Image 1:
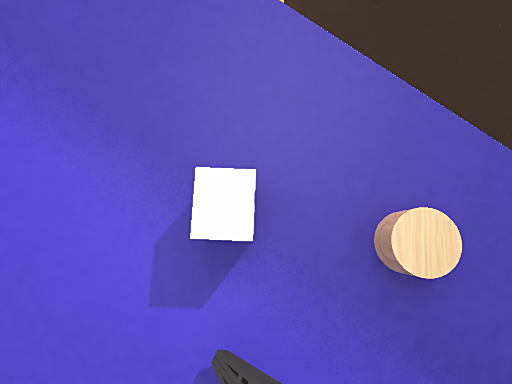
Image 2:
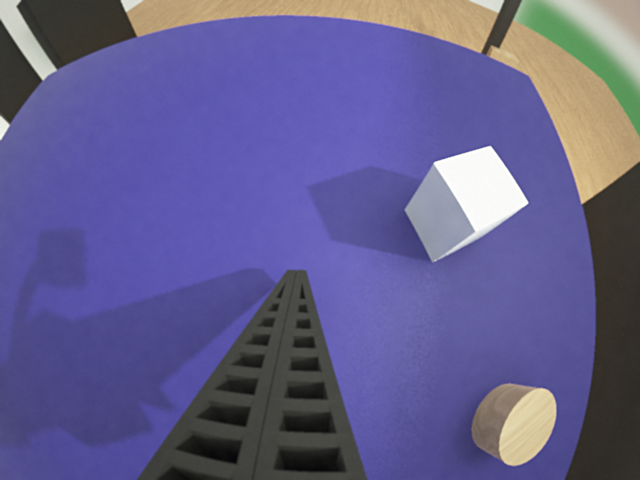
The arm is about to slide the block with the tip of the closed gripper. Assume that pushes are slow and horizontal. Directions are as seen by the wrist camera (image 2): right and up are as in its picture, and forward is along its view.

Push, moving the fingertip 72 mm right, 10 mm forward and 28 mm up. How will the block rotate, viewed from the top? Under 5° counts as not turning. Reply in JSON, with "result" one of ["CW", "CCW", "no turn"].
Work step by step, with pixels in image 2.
The push goes from (297, 278) to (443, 218).
In image 2, it goes mostly right.
The center of mass is at (463, 206). Projected to the push's height, it's at (457, 212).
The push's line passes through the center of mass.
Pushing right, through the center of mass, slides it with almost no turn.
Answer: {"result": "no turn"}

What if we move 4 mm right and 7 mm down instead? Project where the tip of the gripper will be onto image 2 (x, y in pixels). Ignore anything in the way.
(305, 293)
